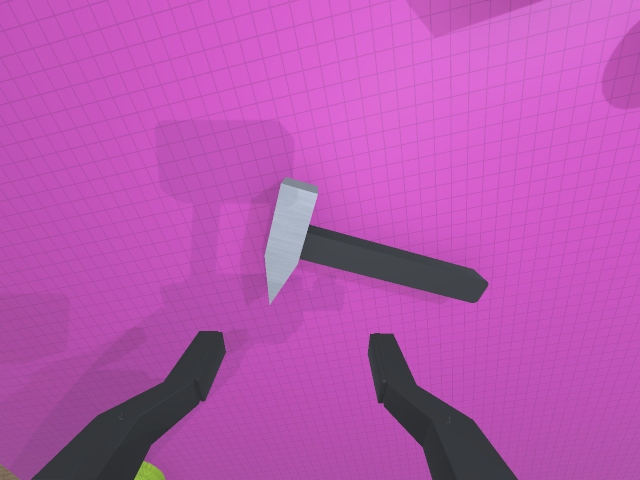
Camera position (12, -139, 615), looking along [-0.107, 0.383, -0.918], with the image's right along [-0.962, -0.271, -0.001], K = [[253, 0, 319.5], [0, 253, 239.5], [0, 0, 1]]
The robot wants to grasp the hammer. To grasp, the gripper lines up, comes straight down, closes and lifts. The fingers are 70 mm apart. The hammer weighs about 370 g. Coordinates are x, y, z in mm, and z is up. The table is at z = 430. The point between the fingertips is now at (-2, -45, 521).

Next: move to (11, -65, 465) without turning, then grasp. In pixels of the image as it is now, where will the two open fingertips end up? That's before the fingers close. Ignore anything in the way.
(238, 248) and (345, 250)

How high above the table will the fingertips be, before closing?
35 mm

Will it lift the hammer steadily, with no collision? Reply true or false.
false

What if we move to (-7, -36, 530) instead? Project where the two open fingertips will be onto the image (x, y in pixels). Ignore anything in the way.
(225, 371) and (374, 373)

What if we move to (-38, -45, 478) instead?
(301, 301) and (407, 303)

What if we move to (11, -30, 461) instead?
(232, 288) and (329, 289)

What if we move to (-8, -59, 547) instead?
(220, 370) and (408, 372)

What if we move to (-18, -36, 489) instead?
(266, 317) and (378, 318)

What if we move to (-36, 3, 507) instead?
(276, 391) and (388, 392)

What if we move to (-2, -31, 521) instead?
(221, 361) and (359, 362)
